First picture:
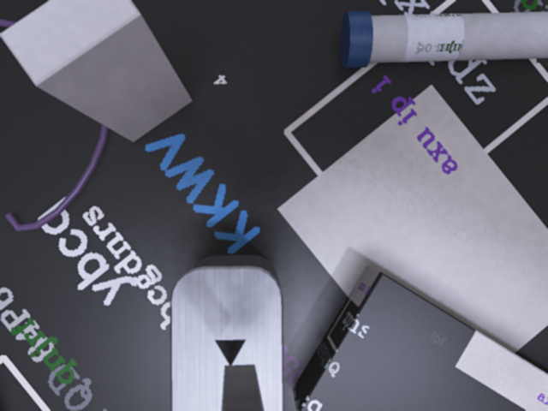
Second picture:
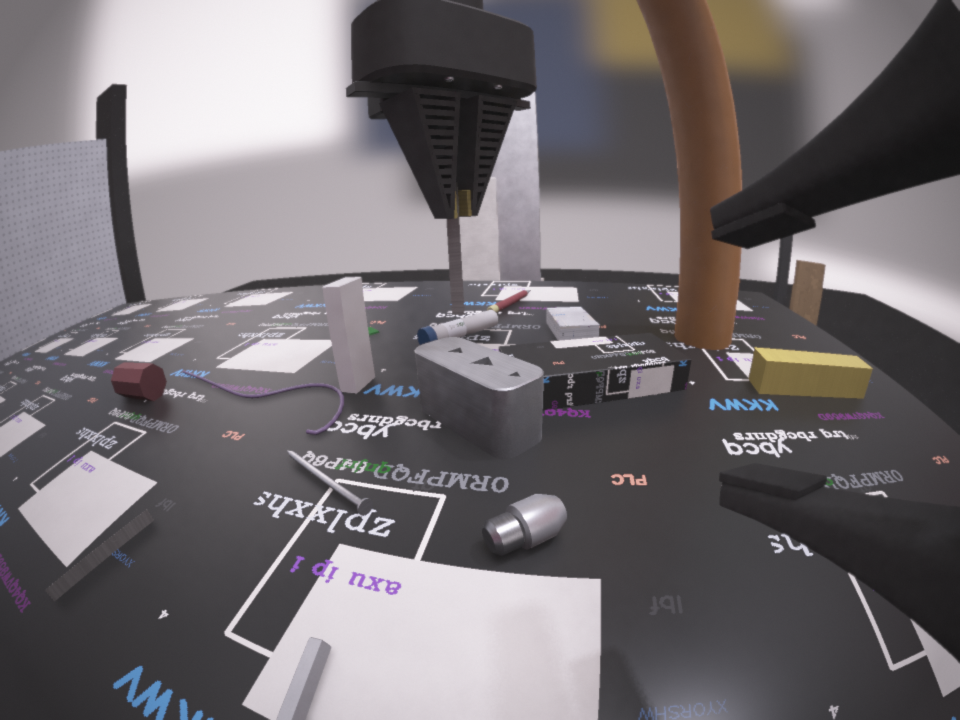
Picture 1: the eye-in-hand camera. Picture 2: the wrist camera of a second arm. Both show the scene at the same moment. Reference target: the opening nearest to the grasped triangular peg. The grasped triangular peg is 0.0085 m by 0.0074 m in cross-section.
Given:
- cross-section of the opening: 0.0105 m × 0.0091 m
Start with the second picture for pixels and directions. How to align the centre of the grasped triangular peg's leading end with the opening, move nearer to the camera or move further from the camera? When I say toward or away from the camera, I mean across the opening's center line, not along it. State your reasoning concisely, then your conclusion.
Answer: The second picture: tip at (459,314), opening at (456,350)
The first picture: tip at (239,373), opening at (230,349)
Let g be the gap along the axis, d the offset away from the second picture's camera, and s the offset to the right in the second picture
s ≈ 3.4 mm
In the second picture it looks 22.2 mm out along the axis: 0.93 g + 0.36 d = 22.2
In the first picture it looks 5.8 mm out along the axis: 0.29 g - 0.88 d + 0.38 s = 5.8
Solving: g = 22.9 mm, d = 2.4 mm
Answer: Nearer
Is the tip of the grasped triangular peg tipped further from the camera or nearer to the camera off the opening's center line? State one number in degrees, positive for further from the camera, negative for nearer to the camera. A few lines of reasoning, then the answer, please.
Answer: If it were straight, the grasped triangular peg would be seen about 74° from end-on
It's seen about 80° from end-on
Its tail end leans 80 - 74 = 6° further from the camera, so its tip points nearer to the camera
Answer: -6
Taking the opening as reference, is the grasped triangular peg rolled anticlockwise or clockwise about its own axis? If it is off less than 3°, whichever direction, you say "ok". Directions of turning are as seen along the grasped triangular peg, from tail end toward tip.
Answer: ok
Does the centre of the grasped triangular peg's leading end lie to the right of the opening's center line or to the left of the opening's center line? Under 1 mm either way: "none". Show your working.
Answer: Tip at (459,314), opening at (456,350)
Gap along the axis ≈ 22.9 mm
Pushed straight in, it lands at (462,349)
Its miss has a component of 5.4 px to the right
Scale that way ≈ 1.58 px/mm
Offset = 5.4 / 1.58 = 3.4 mm
Answer: Right
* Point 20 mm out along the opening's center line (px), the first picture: (225,369)
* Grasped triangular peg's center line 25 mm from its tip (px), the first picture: (241,403)
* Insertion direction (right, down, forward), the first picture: [-0.03, 0.02, 1.00]
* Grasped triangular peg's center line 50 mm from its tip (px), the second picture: (455,233)
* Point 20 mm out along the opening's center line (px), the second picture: (454,320)
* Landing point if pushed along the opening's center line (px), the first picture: (242,349)
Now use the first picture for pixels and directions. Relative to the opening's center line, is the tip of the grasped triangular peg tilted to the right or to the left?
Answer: Left
